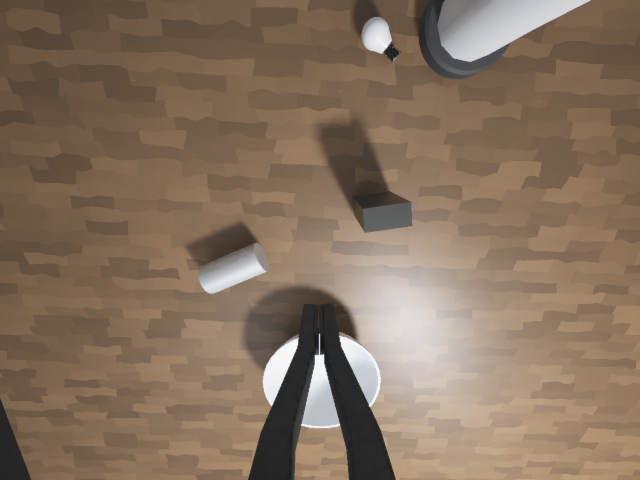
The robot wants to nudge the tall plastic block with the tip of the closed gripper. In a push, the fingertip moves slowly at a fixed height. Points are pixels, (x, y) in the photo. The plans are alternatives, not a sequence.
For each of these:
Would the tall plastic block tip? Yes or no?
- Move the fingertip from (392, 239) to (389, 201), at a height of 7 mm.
No
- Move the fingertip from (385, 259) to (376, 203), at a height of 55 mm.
Yes
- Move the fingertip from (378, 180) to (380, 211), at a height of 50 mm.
Yes
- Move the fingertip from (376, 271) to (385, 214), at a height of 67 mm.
Yes
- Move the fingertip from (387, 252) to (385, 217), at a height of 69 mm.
Yes
